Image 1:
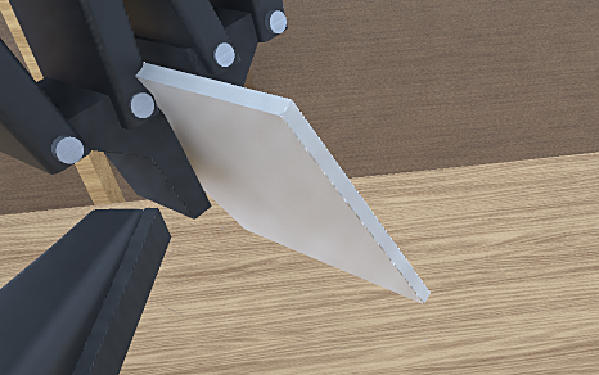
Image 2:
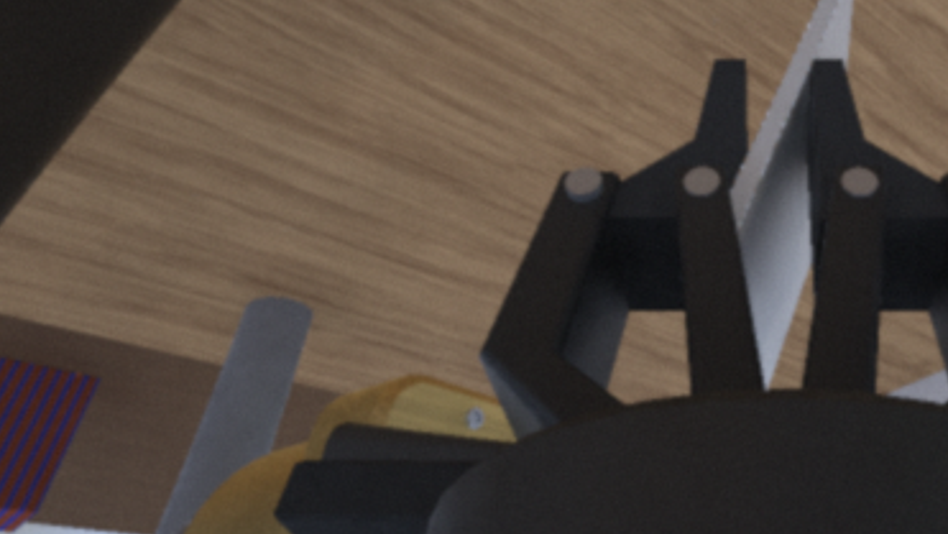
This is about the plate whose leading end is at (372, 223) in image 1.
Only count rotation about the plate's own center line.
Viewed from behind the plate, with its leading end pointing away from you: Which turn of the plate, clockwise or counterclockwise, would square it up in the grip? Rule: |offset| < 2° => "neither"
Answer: counterclockwise
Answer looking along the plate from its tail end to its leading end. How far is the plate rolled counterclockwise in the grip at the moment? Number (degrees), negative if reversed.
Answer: -18
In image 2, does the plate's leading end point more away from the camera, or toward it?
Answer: away
